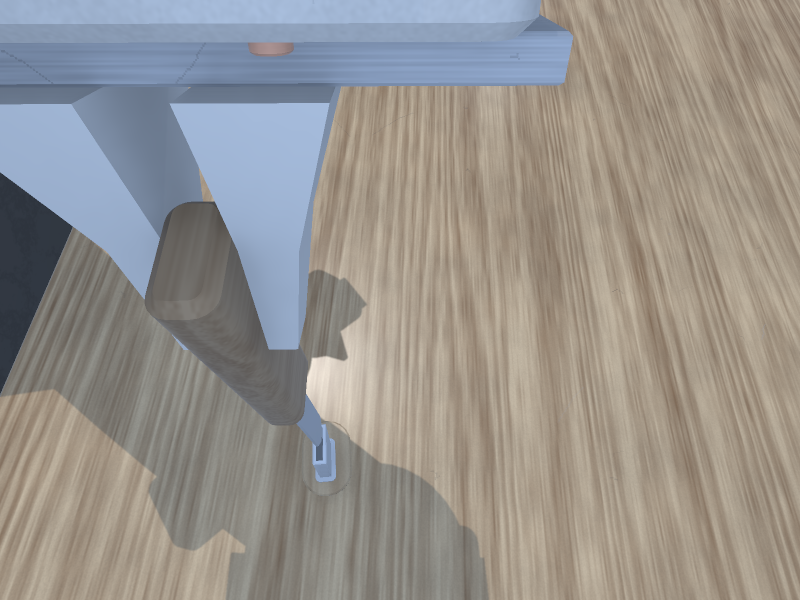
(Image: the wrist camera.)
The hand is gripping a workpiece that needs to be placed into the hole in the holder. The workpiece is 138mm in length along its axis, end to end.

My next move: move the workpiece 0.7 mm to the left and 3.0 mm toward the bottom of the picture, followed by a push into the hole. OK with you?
No. Swing the workpiece's top 4° to the right, pivoting on its tip. Twist it 5° anticlockwise, as seen from its top. Then make that move, and push it straight in.
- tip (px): (321, 435)
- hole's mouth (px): (319, 443)
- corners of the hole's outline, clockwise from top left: (315, 427), (322, 427), (323, 460), (316, 460)
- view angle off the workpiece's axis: 14°
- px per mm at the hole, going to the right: 2.5
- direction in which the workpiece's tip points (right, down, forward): [0.00, 0.45, 0.89]
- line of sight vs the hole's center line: 11°

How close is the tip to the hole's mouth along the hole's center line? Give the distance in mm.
Hard to tell from nearly end-on: roughly 0 to 6 mm. A side view would help.
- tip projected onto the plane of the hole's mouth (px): (321, 436)
